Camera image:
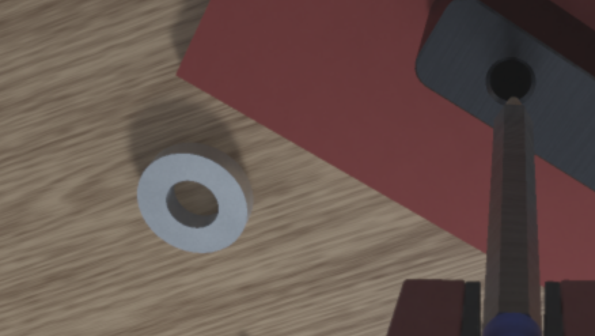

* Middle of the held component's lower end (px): [513, 96]
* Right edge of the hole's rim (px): [531, 82]
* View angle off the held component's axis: 17°
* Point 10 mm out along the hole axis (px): [510, 95]
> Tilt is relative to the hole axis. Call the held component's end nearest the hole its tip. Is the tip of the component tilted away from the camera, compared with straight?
Yes
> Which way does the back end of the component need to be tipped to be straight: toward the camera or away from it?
The back end needs to be tipped away from the camera.
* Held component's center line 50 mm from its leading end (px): [513, 168]
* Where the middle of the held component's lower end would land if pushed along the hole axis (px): [513, 96]
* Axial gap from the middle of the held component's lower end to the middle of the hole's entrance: 0 mm
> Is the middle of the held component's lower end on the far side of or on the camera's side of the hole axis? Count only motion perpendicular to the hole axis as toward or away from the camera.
Far side
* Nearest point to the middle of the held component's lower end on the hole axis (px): [510, 82]
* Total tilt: 3°
